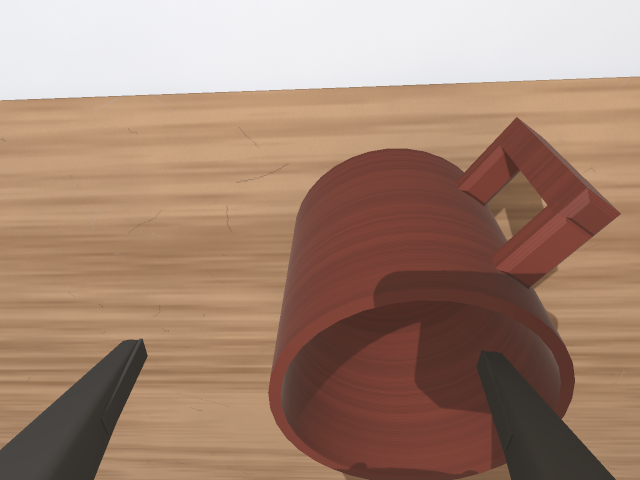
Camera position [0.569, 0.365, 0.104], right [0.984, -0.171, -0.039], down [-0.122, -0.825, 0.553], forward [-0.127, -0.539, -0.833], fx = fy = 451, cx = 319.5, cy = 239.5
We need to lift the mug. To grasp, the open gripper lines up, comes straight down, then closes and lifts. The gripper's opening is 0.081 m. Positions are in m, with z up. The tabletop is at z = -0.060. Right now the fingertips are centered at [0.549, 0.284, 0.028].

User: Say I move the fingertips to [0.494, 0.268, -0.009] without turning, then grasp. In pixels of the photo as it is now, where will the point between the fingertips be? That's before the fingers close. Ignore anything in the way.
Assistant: [166, 317]

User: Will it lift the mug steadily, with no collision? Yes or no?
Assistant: No
